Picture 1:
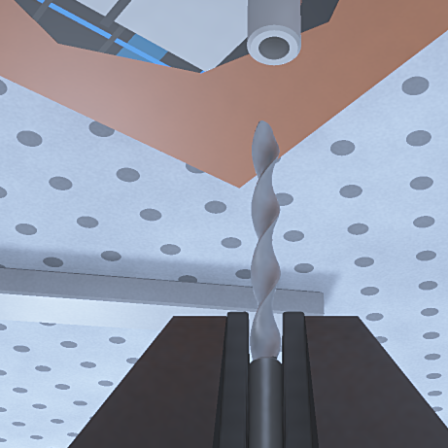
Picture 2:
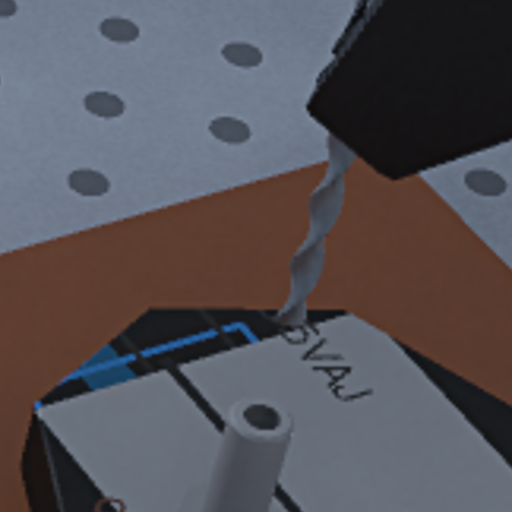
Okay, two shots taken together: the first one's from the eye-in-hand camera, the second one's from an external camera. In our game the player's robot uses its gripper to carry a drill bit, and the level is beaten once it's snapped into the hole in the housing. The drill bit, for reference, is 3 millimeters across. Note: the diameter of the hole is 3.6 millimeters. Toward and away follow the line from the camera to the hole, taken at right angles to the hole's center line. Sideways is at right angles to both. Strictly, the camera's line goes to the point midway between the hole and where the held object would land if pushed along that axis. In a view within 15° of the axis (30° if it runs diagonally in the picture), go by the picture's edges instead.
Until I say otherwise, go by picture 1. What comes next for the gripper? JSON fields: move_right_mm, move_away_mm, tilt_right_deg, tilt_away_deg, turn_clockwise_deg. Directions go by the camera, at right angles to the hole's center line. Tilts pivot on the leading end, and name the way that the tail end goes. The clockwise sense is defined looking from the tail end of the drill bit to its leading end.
{"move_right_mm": 1.0, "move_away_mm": -0.3, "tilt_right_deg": 0, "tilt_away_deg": 0, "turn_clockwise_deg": 0}
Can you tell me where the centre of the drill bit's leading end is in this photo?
(265, 129)
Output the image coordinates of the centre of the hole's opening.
(274, 48)
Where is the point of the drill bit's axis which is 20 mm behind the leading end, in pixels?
(265, 290)
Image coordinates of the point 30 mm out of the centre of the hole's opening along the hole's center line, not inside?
(275, 275)
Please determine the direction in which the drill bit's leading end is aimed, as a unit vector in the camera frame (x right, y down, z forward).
[0.00, -0.89, 0.46]
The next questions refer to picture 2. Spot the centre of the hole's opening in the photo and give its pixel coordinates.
(262, 417)
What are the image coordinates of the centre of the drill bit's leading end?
(289, 321)
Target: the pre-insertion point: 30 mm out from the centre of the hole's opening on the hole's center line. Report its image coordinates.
(334, 177)
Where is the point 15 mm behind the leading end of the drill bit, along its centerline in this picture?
(326, 200)
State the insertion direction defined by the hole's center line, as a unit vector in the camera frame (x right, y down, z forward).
[-0.05, 0.72, 0.70]
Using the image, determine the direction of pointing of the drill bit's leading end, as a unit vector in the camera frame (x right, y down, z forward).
[-0.06, 0.72, 0.70]
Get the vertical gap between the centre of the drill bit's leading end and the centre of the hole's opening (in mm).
11.5
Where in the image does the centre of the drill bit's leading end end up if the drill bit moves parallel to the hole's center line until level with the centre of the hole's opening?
(262, 410)
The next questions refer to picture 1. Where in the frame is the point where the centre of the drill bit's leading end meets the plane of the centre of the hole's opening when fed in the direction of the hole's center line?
(265, 50)
